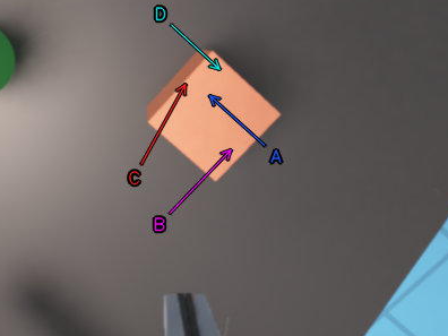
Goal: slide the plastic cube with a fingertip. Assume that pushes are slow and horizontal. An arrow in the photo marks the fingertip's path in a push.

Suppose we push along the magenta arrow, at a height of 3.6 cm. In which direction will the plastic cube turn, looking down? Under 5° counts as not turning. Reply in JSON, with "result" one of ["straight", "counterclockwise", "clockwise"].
{"result": "counterclockwise"}
